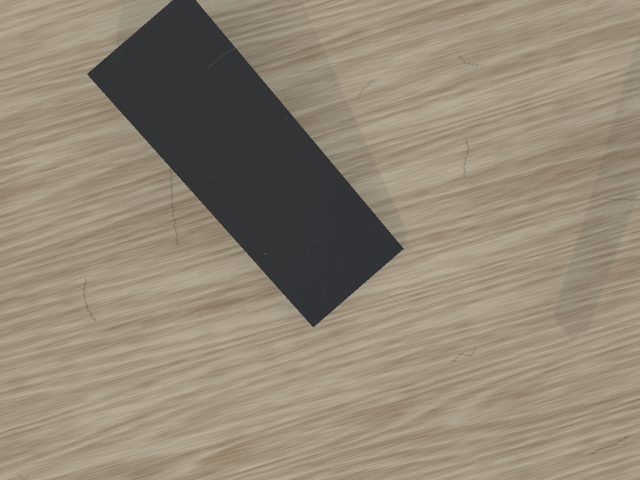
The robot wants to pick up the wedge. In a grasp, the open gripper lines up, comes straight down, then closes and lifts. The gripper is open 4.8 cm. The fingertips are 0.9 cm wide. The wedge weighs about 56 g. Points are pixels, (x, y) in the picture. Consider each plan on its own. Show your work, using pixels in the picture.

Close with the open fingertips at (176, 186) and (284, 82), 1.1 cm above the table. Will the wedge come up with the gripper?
Way in: clear.
The fingers overlap it by 0.9 cm from their tips.
Width at the pads: 3.9 cm
Once gripped, the pads press on it head-on.
Weight: about 56 g
Center of mass: (225, 134), 0.1 cm horizontally from the middle of where it's gripped
The pads can hold that.
Answer: Yes

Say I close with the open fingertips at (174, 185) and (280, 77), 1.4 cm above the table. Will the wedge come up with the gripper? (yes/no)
Way in: clear.
The fingers overlap it by 0.6 cm from their tips.
Width at the pads: 3.9 cm
Once gripped, the pads press on it about 5° from head-on.
Weight: about 56 g
Center of mass: (225, 134), 0.1 cm horizontally from the middle of where it's gripped
The pads can hold that.
Answer: yes

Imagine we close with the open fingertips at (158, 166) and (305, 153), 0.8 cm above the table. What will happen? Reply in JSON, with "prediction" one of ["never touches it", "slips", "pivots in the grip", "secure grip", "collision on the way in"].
Way in: a finger hits the wedge at (305, 137).
Answer: {"prediction": "collision on the way in"}

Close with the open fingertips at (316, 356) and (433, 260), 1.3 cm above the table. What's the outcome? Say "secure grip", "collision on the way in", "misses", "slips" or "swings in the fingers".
Way in: clear.
Between the pads: nothing. They close 4.6 cm to the side of it.
Answer: misses

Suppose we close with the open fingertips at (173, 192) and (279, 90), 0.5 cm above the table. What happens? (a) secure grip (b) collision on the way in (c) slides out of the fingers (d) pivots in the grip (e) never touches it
Way in: clear.
The fingers overlap it by 1.5 cm from their tips.
Width at the pads: 3.9 cm
Once gripped, the pads press on it head-on.
Weight: about 56 g
Center of mass: (225, 134), 0.1 cm horizontally from the middle of where it's gripped
The pads can hold that.
Answer: a

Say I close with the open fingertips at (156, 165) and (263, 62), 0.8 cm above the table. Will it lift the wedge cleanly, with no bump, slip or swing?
Way in: clear.
The fingers overlap it by 1.4 cm from their tips.
Width at the pads: 3.9 cm
Once gripped, the pads press on it head-on.
Weight: about 56 g
Center of mass: (225, 134), 0.9 cm horizontally from the middle of where it's gripped
The pads can hold that.
Answer: Yes.
